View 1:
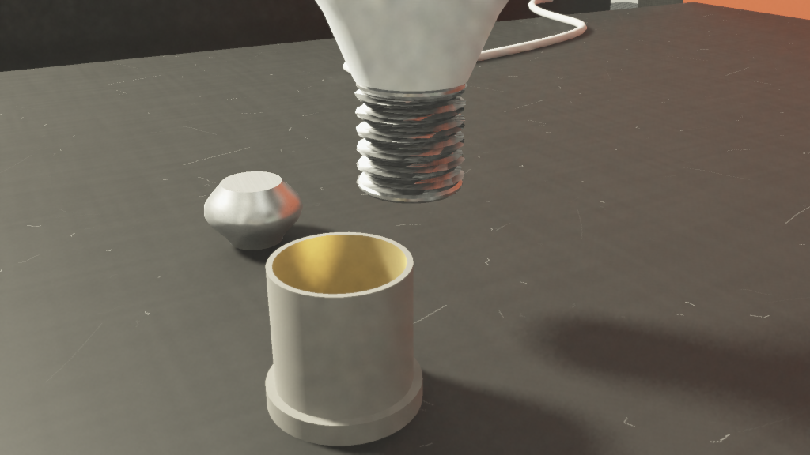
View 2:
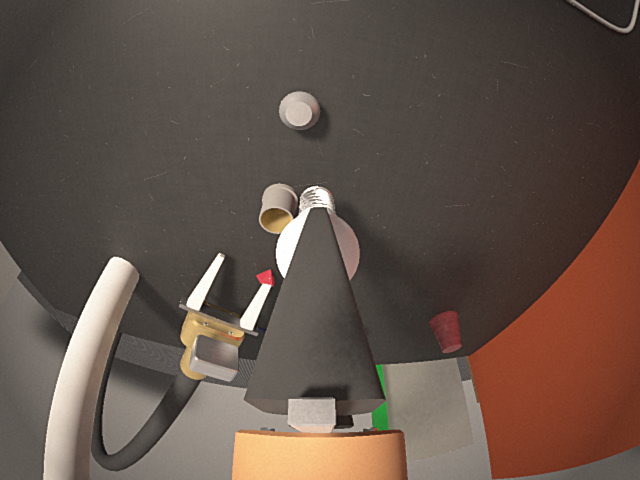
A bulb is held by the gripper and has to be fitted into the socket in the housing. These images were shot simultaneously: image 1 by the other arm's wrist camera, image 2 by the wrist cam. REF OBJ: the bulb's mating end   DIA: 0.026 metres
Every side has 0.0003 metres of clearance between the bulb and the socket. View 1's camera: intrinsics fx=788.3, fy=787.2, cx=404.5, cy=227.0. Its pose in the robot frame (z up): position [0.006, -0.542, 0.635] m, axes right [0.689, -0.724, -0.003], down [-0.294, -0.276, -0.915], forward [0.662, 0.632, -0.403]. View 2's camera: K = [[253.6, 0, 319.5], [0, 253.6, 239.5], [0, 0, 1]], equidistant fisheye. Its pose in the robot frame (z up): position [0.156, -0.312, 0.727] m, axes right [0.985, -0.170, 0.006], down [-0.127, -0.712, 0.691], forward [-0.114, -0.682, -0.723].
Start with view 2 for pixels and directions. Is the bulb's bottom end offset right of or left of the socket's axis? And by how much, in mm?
30.1 mm right

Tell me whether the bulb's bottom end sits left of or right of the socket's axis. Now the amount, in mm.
30.1 mm right

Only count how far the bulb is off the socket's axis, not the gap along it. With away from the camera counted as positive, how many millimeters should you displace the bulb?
26.5 mm

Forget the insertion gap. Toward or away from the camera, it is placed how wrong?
Too much toward the camera

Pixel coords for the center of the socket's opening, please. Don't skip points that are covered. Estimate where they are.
x=276, y=220

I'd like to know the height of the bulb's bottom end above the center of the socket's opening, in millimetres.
1.8

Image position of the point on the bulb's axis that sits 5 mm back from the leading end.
x=316, y=203

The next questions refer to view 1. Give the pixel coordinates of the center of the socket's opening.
x=339, y=261

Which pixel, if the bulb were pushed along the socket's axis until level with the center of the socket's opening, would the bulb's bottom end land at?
x=410, y=193

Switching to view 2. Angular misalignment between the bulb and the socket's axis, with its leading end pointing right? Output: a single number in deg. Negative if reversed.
-1

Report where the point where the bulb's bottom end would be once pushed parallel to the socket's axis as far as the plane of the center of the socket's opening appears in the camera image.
x=316, y=198

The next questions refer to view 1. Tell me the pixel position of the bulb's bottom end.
x=410, y=186

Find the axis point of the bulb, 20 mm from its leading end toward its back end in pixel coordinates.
x=410, y=104

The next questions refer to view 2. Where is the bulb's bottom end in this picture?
x=316, y=199

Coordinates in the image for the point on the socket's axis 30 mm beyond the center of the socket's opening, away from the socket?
x=271, y=246
